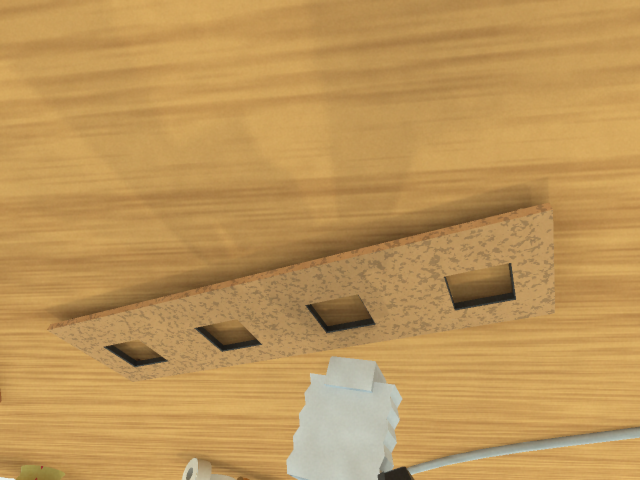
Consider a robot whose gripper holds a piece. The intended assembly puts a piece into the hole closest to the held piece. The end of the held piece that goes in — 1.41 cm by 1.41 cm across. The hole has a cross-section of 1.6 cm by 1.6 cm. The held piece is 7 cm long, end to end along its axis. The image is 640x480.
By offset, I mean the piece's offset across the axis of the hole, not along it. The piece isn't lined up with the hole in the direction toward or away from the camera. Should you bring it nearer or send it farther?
Nearer
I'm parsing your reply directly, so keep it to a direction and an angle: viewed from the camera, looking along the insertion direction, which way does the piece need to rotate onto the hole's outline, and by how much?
counterclockwise 4°
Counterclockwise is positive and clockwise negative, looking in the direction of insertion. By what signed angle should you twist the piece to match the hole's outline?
+4°
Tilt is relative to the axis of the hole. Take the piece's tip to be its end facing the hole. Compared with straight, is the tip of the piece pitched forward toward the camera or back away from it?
The tip is pitched forward toward the camera.
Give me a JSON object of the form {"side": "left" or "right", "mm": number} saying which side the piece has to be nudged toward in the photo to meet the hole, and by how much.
{"side": "left", "mm": 5.4}
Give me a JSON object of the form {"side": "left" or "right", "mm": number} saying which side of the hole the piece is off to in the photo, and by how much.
{"side": "right", "mm": 5.4}
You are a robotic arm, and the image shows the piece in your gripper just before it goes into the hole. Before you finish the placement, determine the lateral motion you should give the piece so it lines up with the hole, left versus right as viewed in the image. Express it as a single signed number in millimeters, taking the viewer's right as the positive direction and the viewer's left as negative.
-5.4 mm
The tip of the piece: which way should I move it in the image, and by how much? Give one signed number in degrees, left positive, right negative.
12°
